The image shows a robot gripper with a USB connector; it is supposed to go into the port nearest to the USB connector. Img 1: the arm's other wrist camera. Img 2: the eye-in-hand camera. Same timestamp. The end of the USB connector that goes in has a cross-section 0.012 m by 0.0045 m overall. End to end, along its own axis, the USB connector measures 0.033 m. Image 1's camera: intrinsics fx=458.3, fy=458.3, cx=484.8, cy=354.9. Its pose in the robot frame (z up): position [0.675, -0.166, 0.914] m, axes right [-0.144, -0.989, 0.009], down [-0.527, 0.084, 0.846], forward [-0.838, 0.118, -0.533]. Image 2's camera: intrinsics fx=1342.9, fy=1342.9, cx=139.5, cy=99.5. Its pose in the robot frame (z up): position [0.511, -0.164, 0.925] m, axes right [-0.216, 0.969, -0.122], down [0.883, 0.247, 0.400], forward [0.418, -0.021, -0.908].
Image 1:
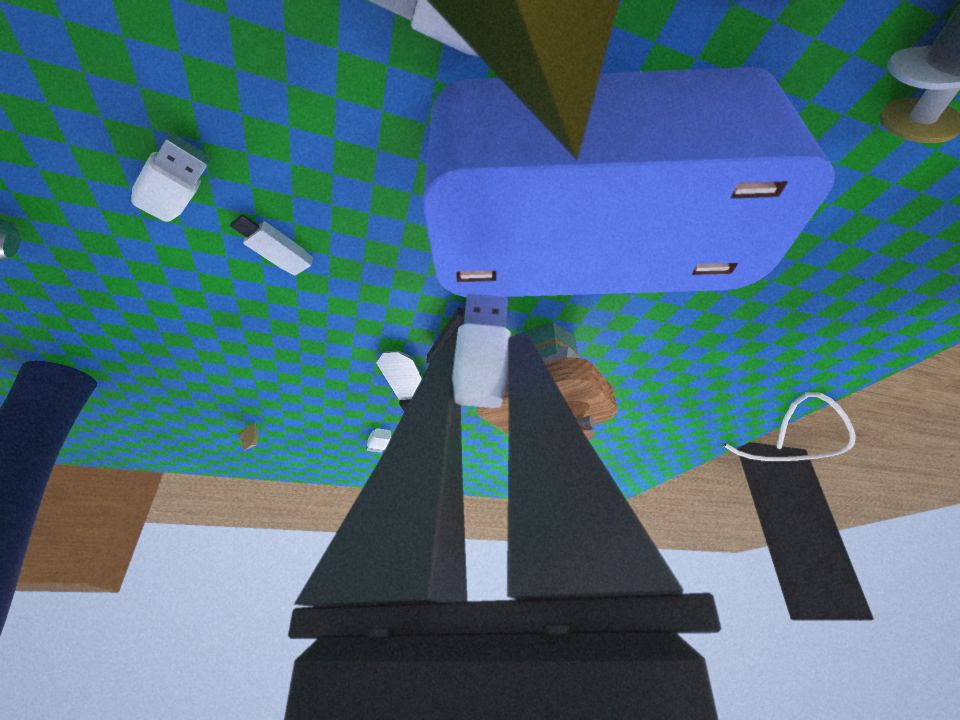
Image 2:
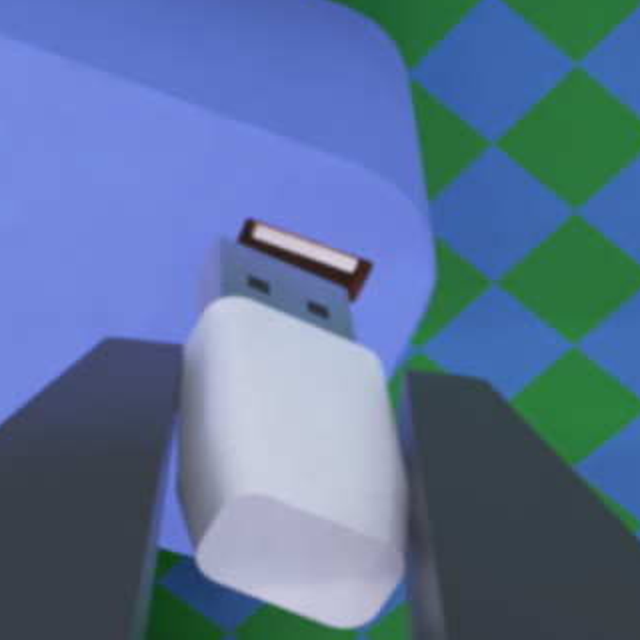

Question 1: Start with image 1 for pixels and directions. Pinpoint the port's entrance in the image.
(476, 276)
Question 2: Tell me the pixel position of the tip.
(487, 299)
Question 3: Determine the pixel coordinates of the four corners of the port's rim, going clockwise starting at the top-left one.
(455, 271), (496, 270), (496, 281), (456, 282)
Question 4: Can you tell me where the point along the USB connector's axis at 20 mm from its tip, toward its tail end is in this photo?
(482, 357)
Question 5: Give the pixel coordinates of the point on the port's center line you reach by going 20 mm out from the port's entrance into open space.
(476, 330)
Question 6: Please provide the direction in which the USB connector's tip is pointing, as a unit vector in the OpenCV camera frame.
[0.07, -0.86, 0.50]
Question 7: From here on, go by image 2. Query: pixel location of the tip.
(271, 281)
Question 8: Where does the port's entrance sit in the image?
(301, 260)
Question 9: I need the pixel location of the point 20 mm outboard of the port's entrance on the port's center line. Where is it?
(298, 394)
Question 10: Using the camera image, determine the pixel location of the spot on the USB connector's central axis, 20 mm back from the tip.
(286, 429)
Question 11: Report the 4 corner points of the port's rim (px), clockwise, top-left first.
(246, 216), (375, 262), (354, 304), (228, 258)
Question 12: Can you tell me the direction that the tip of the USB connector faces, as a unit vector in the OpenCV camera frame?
[0.04, -0.40, 0.92]
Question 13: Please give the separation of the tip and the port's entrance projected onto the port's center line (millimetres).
7.9
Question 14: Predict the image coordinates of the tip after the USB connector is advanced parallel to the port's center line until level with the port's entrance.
(274, 235)
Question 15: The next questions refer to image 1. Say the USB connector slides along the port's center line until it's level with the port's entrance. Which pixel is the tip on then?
(486, 279)
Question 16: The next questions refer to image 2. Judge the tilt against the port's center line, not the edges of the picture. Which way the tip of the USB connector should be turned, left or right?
It should be turned to the right.
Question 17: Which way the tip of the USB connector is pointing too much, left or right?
It points too much to the left.
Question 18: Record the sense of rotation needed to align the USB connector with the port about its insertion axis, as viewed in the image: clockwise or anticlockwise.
anticlockwise
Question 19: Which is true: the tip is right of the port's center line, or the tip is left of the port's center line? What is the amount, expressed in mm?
2.5 mm left
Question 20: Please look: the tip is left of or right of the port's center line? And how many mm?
2.5 mm left
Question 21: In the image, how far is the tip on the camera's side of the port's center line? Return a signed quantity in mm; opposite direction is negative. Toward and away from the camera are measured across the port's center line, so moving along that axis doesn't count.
2.4
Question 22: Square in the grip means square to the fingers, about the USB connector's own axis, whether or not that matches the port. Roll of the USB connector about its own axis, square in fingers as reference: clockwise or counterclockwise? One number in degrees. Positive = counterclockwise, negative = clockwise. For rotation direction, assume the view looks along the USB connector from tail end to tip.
-22
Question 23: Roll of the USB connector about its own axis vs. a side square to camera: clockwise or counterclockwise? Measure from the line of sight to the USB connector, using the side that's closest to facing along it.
Clockwise
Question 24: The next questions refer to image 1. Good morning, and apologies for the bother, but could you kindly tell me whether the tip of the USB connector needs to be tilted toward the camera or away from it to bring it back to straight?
Away
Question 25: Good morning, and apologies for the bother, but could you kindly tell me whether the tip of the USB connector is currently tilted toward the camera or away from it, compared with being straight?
Toward
